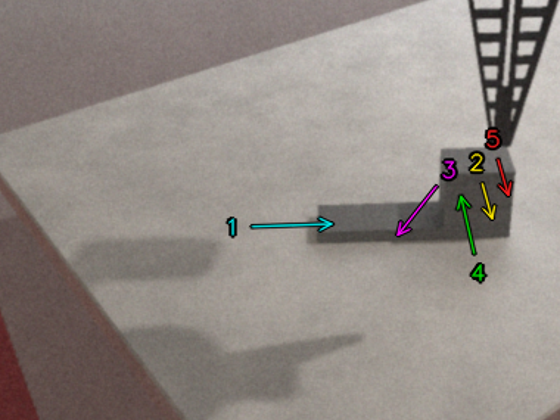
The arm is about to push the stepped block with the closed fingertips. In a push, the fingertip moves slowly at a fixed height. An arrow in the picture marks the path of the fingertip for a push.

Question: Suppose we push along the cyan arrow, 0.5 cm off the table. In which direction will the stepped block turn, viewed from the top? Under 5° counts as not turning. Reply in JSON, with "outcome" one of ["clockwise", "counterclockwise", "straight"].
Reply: {"outcome": "straight"}
